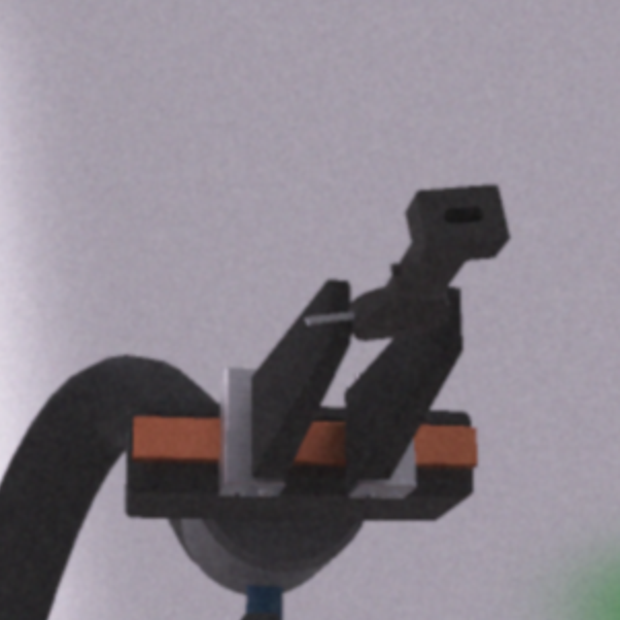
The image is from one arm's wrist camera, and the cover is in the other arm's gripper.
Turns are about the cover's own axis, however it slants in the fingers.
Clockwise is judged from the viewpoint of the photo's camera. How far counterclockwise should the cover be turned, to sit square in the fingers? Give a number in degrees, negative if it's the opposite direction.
-10
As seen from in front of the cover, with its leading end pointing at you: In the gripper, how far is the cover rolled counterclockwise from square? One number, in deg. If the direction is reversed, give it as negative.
10
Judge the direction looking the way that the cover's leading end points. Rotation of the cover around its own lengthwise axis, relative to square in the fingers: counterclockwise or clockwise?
clockwise
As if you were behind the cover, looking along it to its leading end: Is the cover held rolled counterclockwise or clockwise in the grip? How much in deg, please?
clockwise, 10 deg
